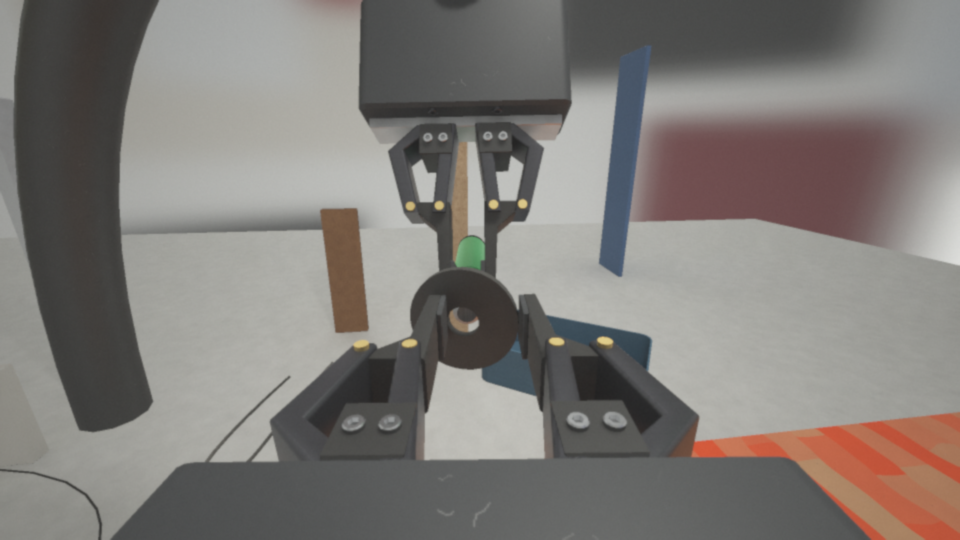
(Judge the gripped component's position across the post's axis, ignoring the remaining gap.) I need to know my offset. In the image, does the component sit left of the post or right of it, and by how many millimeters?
Left of it, 0.9 mm

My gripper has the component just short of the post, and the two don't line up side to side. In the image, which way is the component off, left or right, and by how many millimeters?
Left, 0.9 mm

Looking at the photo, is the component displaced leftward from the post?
Yes

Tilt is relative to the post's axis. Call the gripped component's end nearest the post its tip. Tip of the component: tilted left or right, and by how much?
Right by 10°

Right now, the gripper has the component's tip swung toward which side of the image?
Right

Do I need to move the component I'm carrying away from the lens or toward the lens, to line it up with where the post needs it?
I need to move it away from the lens.

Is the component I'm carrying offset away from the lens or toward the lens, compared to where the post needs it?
It's offset toward the lens.

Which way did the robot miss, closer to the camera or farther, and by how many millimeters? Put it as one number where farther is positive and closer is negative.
-2.1 mm
